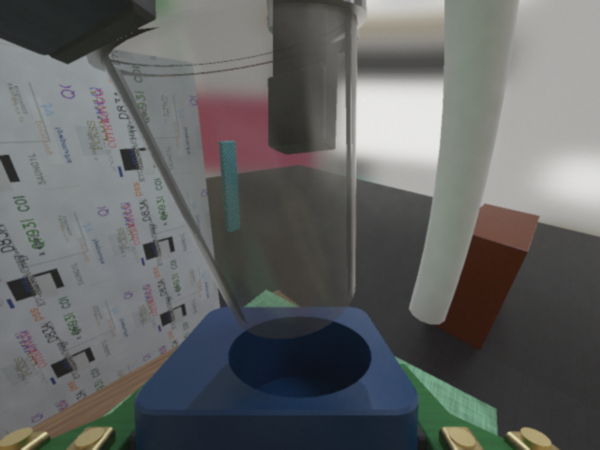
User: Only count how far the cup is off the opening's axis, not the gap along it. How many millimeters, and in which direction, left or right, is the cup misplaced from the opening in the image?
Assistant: 2.2 mm, left

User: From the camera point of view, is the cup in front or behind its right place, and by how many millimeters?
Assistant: In front, 1.2 mm

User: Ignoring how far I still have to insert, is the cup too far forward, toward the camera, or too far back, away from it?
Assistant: It's too far forward.

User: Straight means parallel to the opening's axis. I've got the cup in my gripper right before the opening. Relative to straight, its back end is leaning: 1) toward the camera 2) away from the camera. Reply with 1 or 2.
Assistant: 1

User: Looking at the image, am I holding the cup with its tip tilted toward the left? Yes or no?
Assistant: No

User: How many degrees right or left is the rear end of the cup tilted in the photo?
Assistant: 10° left.

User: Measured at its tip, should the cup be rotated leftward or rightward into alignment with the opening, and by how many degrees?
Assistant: Leftward, 10°
